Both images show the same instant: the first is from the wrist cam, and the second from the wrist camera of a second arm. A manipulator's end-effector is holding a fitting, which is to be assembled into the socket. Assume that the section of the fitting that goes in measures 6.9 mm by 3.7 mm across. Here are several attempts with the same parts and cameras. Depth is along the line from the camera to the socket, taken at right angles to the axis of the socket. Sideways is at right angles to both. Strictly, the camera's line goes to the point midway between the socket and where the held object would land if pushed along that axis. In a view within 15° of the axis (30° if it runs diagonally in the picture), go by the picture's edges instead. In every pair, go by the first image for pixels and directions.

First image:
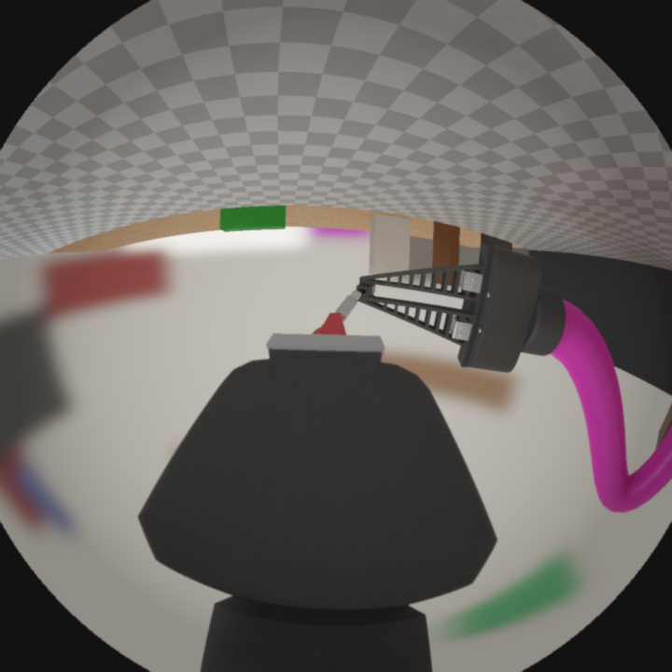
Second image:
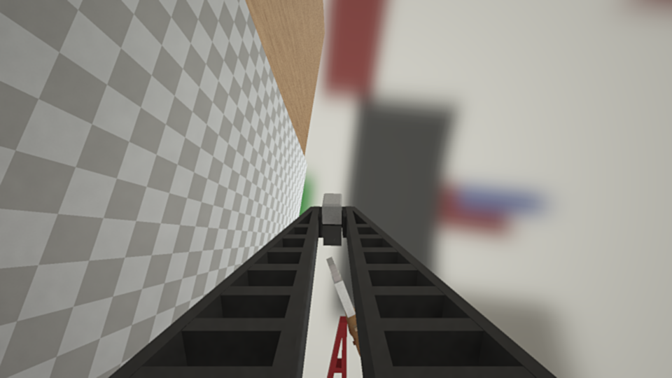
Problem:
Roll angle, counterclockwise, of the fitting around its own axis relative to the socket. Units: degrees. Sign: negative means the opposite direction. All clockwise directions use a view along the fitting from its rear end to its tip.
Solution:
-17
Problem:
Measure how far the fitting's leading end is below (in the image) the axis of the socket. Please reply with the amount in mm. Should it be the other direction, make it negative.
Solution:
-0.7
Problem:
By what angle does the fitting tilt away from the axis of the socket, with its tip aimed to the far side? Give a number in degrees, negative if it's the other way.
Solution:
-9
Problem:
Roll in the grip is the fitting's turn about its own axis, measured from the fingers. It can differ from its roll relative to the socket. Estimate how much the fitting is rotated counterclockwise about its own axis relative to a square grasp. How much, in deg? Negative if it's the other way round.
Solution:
-17
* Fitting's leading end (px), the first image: [357, 292]
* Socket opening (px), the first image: [361, 291]
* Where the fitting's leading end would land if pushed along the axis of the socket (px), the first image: [362, 290]

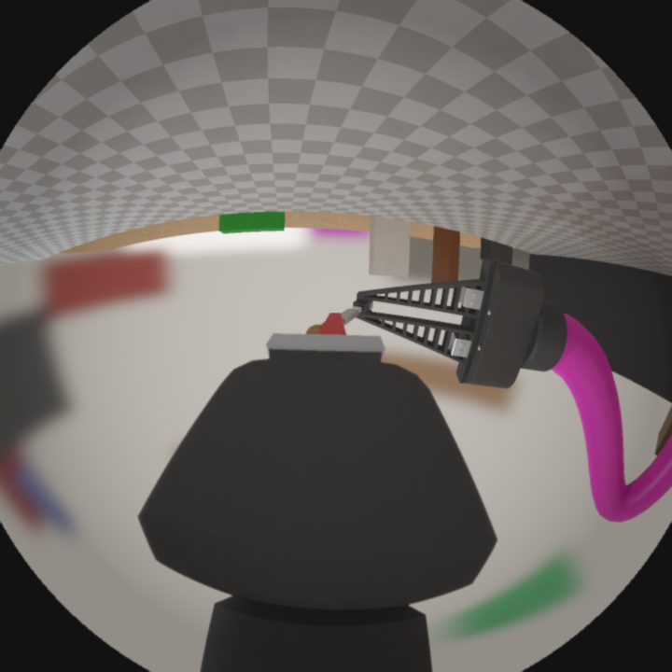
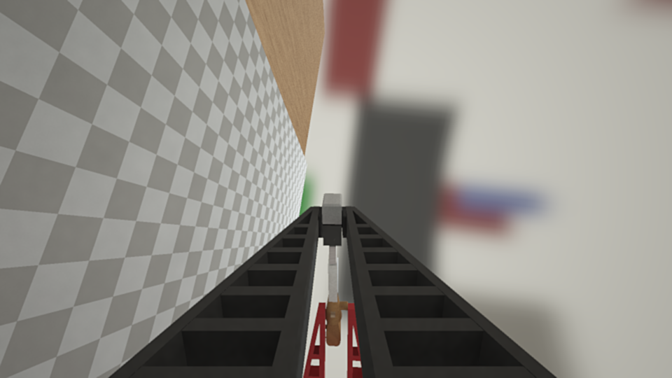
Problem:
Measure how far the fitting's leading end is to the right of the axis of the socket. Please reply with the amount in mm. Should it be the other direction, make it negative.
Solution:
0.0
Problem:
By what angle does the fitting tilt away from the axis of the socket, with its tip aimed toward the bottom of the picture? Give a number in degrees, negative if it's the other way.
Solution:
0
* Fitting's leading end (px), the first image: [358, 308]
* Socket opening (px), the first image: [359, 307]
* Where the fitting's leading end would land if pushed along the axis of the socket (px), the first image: [359, 307]

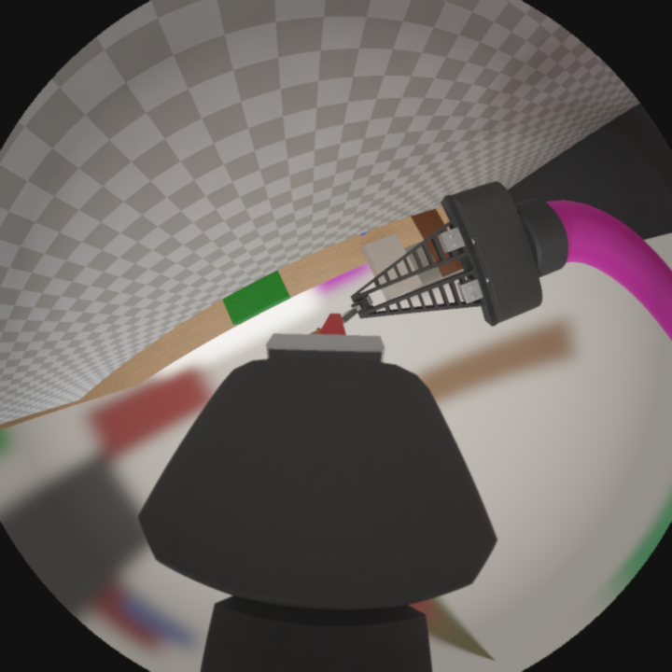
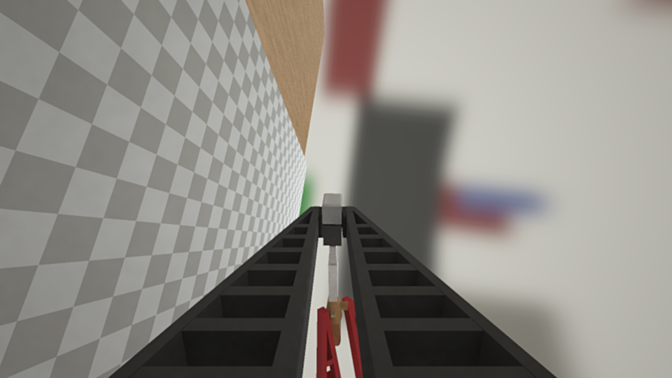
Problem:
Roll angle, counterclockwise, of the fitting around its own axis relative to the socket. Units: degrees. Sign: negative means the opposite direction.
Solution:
0
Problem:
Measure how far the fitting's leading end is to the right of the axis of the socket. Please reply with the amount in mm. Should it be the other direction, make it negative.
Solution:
0.0
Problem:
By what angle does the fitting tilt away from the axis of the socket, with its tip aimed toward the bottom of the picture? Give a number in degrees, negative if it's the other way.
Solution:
0
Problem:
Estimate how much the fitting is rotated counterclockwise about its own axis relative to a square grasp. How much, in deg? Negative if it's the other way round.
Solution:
30
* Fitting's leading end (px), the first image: [357, 308]
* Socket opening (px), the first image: [358, 307]
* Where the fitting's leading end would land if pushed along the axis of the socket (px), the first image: [358, 307]

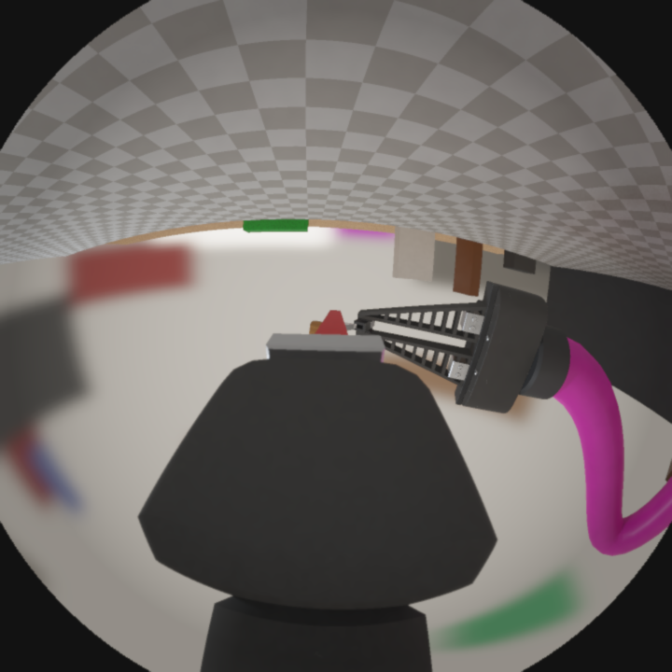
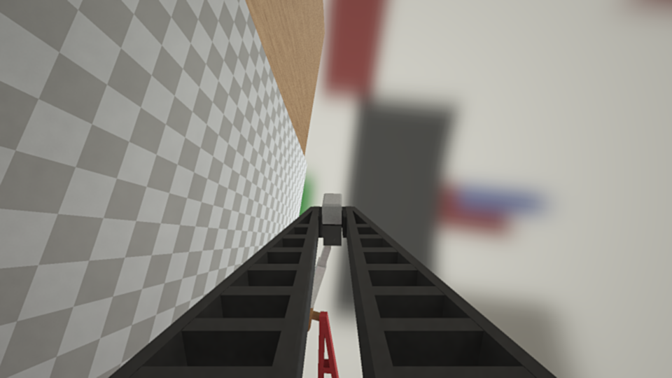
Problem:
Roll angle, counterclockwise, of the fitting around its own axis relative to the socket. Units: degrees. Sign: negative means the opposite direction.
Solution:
1
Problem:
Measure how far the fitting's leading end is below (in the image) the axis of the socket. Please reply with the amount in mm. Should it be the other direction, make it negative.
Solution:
-4.3
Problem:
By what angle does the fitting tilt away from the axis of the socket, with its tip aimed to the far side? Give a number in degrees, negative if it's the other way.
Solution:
19
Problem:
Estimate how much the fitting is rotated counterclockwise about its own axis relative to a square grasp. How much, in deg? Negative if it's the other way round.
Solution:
-2
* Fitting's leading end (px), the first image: [352, 325]
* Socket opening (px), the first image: [359, 326]
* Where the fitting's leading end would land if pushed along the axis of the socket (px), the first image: [356, 323]
